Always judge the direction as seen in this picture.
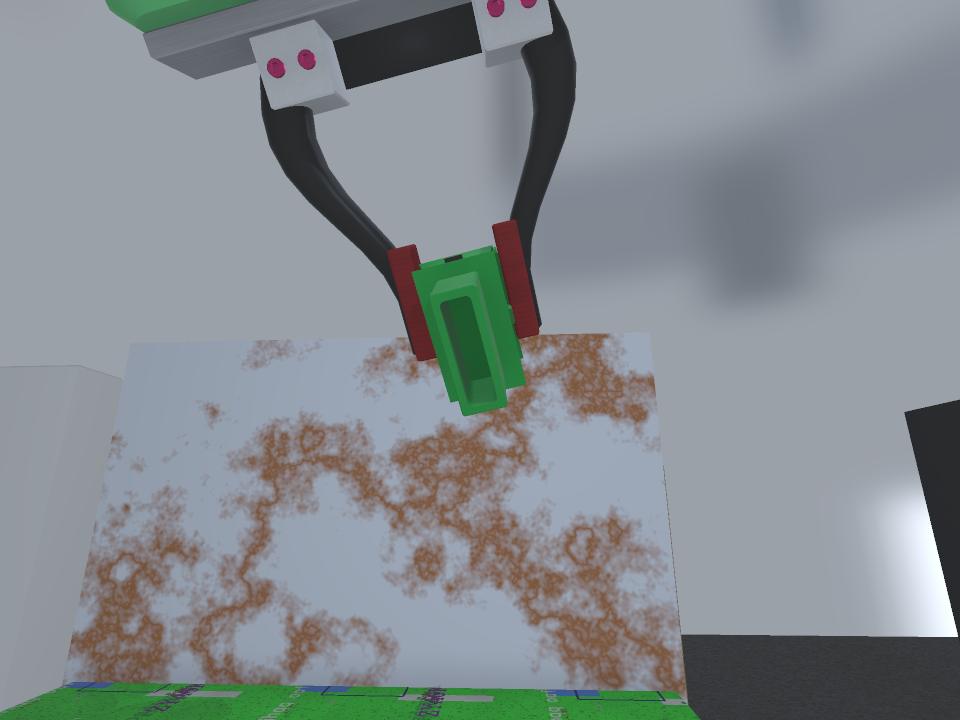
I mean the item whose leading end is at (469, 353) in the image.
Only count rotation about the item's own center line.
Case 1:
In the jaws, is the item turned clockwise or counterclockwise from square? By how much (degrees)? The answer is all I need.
counterclockwise, 1 deg
